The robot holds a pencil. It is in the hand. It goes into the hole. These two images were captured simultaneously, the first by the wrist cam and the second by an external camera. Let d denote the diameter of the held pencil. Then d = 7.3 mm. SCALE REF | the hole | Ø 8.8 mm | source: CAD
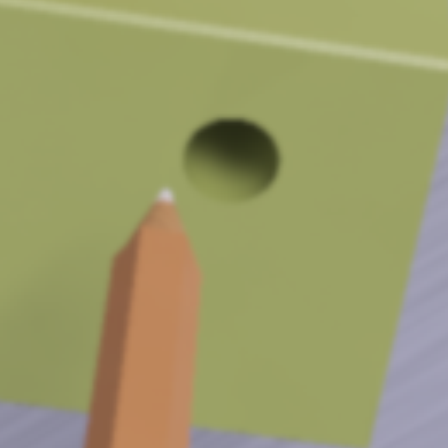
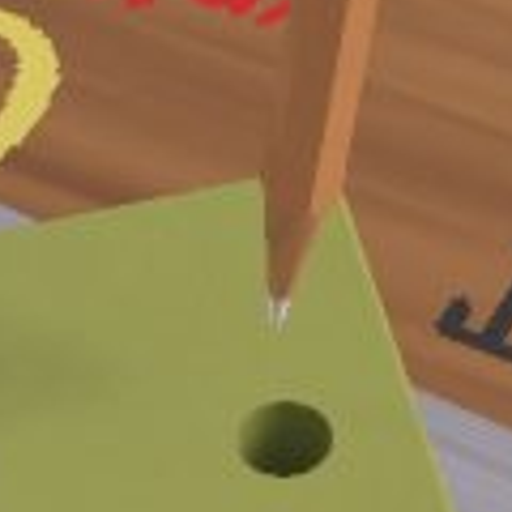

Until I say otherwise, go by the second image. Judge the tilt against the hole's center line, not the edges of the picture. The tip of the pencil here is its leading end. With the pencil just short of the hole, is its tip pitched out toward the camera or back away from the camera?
Out toward the camera
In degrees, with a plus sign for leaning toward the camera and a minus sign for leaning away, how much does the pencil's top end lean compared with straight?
-5°
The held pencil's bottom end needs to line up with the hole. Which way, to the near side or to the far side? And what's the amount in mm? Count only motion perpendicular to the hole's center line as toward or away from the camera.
5.9 mm to the near side
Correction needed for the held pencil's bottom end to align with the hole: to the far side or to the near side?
near side
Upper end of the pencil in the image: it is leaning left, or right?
right
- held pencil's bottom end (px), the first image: (165, 193)
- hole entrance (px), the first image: (231, 160)
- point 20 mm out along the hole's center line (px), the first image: (230, 281)
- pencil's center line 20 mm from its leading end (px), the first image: (155, 280)
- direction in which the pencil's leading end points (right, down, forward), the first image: [0.01, -0.41, 0.91]
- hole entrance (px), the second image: (284, 439)
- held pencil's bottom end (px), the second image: (274, 326)
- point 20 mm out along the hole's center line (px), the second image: (276, 293)
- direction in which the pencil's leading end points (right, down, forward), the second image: [-0.15, 0.71, 0.69]
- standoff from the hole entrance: 8.7 mm
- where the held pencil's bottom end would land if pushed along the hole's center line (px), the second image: (277, 388)
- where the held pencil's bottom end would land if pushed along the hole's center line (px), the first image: (167, 143)
